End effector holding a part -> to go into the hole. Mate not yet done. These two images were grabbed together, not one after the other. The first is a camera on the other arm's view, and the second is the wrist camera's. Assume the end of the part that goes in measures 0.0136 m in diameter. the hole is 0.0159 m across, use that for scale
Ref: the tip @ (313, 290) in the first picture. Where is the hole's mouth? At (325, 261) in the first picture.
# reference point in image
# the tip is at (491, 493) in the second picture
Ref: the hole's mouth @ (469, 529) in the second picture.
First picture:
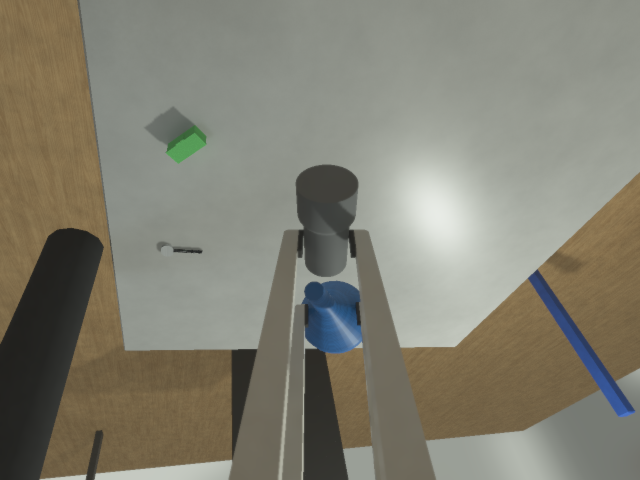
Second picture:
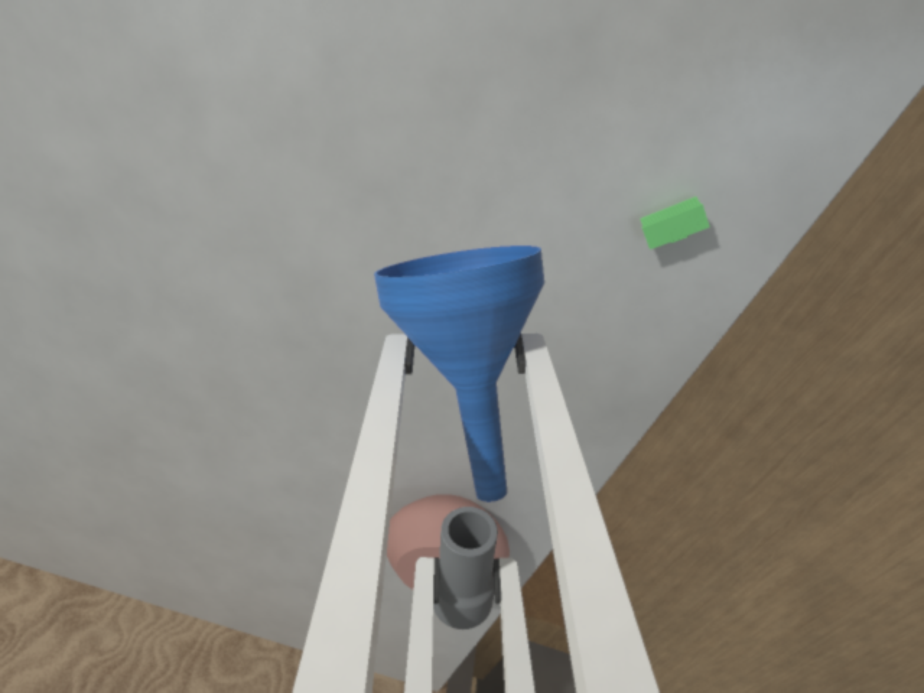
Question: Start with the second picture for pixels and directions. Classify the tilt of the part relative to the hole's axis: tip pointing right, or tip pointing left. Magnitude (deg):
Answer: 14° right
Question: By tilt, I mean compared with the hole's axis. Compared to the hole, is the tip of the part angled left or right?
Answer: Right.
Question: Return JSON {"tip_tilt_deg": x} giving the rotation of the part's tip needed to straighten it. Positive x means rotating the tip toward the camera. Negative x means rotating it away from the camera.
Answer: {"tip_tilt_deg": -20}
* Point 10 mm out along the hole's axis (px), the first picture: (325, 273)
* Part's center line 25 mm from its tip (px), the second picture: (481, 426)
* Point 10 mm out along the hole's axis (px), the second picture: (471, 513)
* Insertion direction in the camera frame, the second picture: [-0.05, 0.79, 0.61]
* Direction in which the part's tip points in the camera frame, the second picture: [0.14, 0.95, 0.27]
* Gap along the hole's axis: 23 mm
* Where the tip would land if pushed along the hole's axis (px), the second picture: (486, 533)
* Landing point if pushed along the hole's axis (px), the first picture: (313, 263)
